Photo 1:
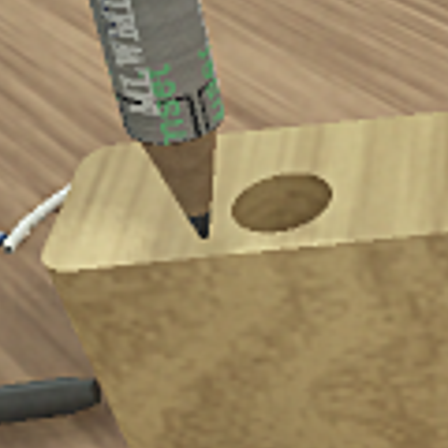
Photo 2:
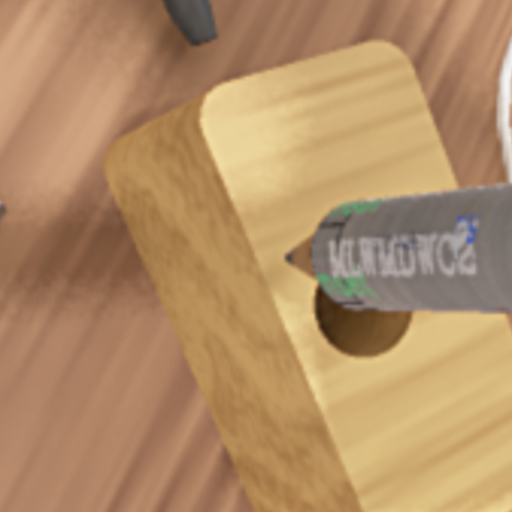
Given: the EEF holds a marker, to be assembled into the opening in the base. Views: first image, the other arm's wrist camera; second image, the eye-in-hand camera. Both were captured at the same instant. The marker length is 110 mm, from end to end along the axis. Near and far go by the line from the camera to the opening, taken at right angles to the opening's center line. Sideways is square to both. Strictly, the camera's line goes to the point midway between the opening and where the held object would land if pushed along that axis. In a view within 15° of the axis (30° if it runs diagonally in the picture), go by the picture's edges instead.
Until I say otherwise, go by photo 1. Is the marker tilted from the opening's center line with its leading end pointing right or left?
left
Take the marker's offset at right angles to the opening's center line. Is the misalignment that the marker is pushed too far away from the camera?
No
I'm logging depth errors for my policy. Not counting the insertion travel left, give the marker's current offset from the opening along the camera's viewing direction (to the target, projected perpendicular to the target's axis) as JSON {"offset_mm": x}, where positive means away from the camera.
{"offset_mm": -6}
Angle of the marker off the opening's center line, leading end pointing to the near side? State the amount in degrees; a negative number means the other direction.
1
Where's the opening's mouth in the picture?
[282, 202]
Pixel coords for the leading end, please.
[204, 236]
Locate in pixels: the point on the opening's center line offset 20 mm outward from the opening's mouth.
[258, 121]
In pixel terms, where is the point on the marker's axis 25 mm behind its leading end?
[177, 128]
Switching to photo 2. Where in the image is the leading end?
[289, 257]
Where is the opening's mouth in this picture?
[365, 304]
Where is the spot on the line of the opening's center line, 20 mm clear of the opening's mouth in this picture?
[413, 301]
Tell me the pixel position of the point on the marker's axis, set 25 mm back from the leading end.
[356, 255]
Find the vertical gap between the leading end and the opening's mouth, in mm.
1 mm
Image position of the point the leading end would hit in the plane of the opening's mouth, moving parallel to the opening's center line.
[286, 258]
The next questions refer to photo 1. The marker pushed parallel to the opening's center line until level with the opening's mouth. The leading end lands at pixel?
[205, 241]
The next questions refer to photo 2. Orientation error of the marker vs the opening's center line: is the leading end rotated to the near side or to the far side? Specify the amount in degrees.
near side, 4°
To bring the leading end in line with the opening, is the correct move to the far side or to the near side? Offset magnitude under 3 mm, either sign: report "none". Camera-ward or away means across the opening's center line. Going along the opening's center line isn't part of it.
far side
